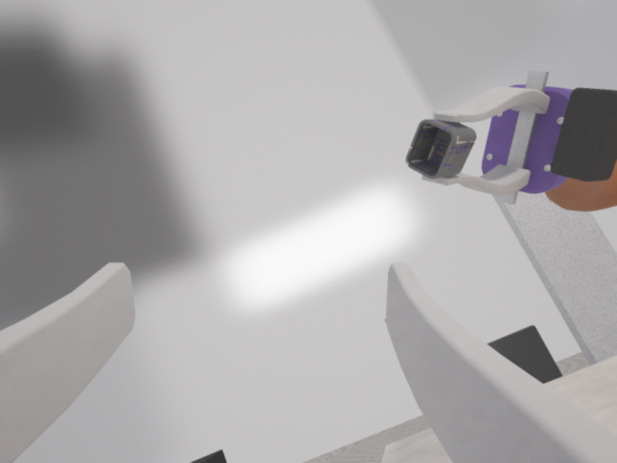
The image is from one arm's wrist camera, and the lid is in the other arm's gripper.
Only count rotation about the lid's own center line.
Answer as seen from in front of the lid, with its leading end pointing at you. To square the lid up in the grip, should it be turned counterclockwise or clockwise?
Counterclockwise
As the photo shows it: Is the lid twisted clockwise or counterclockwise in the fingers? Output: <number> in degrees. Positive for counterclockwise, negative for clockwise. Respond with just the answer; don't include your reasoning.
-14
